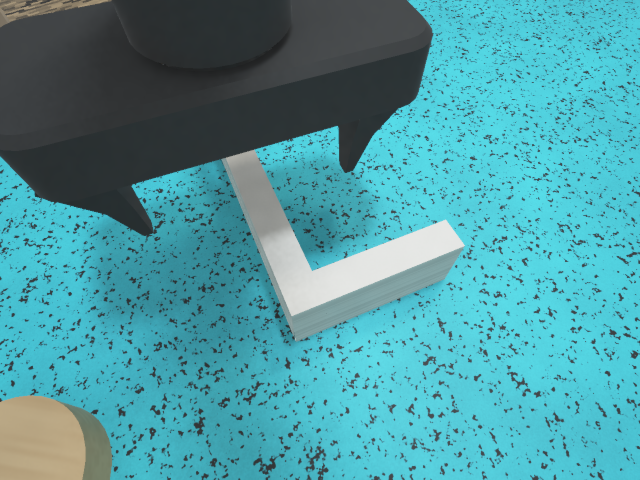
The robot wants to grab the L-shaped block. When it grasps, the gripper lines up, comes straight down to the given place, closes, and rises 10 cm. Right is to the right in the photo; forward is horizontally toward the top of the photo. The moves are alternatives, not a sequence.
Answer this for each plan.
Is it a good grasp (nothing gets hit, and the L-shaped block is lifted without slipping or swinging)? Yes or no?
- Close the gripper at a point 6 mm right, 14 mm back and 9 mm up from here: No
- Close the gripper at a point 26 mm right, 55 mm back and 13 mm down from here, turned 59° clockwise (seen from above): No
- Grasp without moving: Yes
